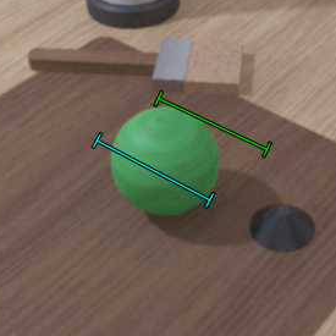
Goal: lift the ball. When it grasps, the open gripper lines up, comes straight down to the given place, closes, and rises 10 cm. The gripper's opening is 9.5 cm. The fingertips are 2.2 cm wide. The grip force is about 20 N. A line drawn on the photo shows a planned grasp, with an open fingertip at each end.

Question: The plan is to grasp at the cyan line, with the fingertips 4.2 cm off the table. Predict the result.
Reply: It's held firmly, and lifts cleanly.
